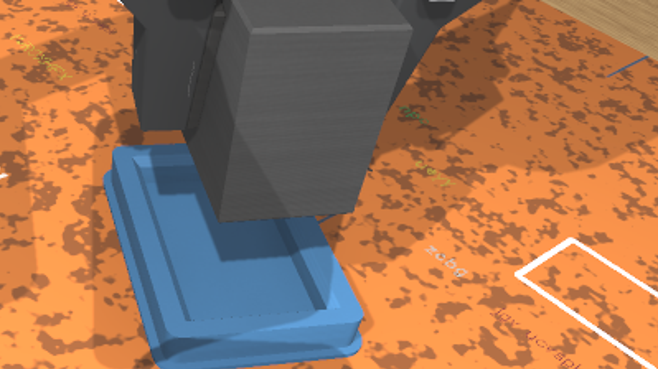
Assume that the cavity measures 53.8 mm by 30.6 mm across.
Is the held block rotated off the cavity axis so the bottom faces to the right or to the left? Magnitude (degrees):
right, 1°

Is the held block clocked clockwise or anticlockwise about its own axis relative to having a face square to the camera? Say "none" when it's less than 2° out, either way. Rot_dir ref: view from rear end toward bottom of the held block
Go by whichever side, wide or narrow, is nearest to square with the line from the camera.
anticlockwise

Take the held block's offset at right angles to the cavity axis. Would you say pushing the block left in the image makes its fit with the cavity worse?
No

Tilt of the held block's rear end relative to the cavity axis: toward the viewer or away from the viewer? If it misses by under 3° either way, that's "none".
none

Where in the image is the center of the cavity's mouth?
(229, 226)

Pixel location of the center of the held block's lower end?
(249, 143)

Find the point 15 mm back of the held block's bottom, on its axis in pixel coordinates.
(262, 72)

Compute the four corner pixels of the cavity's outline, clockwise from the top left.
(140, 160), (258, 155), (329, 302), (192, 314)

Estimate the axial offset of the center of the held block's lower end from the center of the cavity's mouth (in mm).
22.8 mm

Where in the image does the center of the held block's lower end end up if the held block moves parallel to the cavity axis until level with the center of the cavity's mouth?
(231, 233)

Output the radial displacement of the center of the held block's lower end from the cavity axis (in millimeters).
2.4 mm
